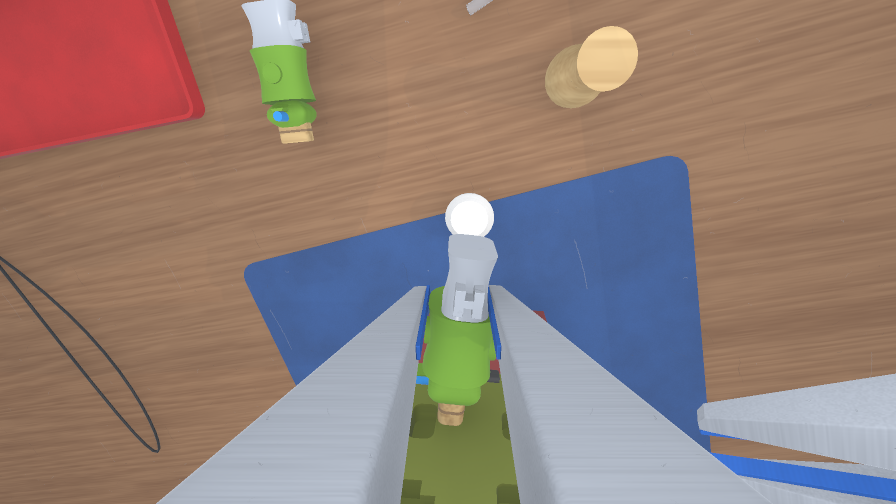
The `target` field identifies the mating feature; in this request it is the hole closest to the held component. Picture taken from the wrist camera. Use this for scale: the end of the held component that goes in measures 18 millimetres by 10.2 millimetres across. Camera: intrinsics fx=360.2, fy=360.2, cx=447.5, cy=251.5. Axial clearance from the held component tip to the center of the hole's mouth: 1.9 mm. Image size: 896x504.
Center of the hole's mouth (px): [423, 420]
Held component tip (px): [450, 409]
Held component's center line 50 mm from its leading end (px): [464, 301]
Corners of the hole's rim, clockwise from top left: [414, 403], [438, 404], [432, 439], [406, 437]
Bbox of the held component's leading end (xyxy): [437, 393, 462, 426]
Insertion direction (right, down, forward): [0.02, 0.95, 0.32]
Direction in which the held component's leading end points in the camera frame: [-0.11, 0.94, 0.33]
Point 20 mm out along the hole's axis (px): [421, 379]
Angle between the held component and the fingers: 90 degrees
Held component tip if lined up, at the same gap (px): [423, 416]
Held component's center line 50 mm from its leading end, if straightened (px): [447, 300]
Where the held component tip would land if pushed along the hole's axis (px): [450, 412]
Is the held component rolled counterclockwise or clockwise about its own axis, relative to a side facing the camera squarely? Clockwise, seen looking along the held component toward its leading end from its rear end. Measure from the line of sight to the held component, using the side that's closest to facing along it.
Counterclockwise
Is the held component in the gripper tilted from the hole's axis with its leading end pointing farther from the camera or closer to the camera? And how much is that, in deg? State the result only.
Farther, 1 degree
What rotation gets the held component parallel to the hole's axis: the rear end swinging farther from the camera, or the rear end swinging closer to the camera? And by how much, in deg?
Farther, 1 degree
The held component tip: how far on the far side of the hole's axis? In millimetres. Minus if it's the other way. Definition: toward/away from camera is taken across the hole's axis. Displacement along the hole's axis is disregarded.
+3.1
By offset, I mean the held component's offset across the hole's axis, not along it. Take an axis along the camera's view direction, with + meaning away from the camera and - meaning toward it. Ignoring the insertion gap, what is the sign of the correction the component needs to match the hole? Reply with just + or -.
-
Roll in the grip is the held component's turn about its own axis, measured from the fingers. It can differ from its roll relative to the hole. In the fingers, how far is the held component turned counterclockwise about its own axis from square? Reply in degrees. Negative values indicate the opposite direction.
0
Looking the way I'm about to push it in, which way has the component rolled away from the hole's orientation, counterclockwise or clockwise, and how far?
Counterclockwise, 4°.
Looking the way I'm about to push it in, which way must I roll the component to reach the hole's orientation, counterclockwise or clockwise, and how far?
Clockwise, 4°.
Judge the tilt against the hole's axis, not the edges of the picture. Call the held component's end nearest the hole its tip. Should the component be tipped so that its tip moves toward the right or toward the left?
Its tip should move toward the right.
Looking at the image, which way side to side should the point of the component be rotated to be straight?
Right
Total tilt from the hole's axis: 7 degrees
